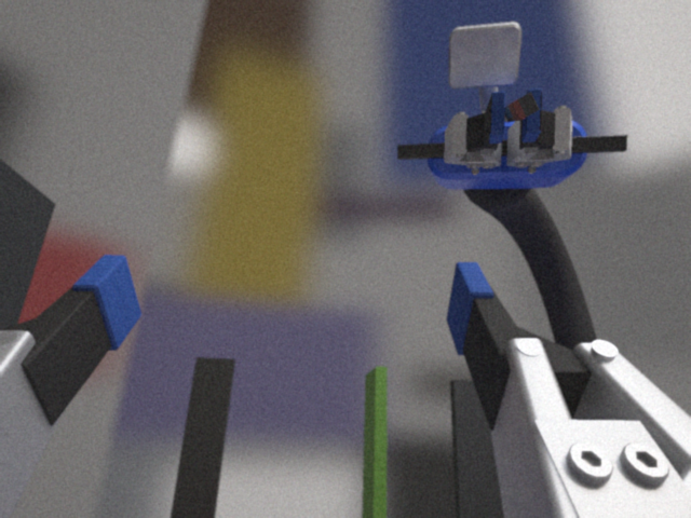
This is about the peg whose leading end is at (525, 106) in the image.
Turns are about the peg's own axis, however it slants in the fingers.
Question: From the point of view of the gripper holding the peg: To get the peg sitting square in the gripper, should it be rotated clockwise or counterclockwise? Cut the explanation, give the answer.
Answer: counterclockwise

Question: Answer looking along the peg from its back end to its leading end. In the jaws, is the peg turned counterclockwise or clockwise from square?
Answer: clockwise
